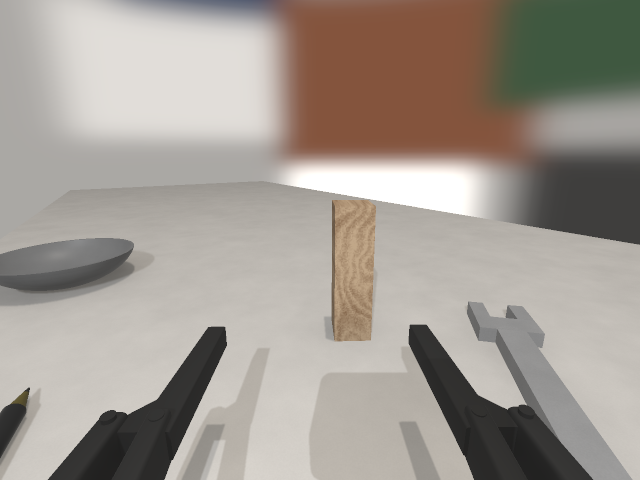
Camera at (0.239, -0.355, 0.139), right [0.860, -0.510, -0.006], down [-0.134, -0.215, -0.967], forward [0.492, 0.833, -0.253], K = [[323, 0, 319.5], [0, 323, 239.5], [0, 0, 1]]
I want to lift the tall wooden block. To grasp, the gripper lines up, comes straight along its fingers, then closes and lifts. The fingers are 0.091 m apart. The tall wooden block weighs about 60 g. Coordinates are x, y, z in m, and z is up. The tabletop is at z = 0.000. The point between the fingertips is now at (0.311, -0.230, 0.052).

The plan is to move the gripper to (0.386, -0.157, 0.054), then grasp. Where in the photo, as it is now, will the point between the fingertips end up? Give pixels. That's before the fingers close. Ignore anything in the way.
(353, 264)

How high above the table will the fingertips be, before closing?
0.054 m

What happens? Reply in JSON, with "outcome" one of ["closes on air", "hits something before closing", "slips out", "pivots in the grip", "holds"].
{"outcome": "holds"}
